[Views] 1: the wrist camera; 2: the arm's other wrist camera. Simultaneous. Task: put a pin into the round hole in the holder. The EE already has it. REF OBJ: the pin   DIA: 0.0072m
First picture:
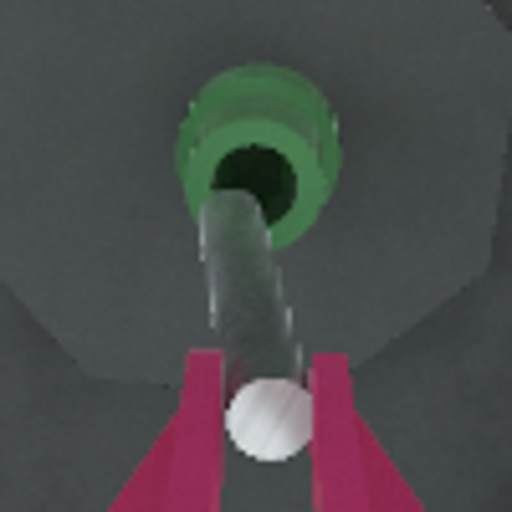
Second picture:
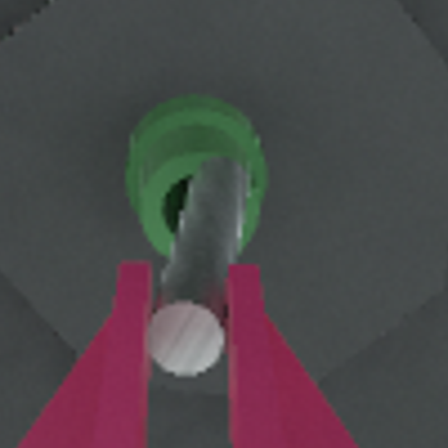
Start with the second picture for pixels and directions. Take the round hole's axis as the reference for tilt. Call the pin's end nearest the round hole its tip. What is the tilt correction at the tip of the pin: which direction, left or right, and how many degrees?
Left, 6°
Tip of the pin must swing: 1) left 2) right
1
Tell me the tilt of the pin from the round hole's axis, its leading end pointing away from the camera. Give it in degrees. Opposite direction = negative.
3
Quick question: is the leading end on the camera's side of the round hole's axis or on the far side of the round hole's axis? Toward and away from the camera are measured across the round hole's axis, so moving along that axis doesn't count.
camera's side
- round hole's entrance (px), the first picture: [254, 186]
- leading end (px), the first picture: [230, 219]
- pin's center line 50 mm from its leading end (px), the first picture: [266, 393]
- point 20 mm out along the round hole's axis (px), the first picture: [248, 235]
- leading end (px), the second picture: [220, 184]
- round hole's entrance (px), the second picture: [199, 210]
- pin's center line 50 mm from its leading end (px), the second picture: [189, 318]
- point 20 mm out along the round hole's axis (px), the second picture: [205, 263]
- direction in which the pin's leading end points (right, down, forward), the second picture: [0.14, -0.39, 0.91]
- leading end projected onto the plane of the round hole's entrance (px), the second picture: [220, 182]
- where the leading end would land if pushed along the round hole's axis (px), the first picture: [230, 218]
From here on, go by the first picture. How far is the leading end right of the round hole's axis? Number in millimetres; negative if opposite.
-3
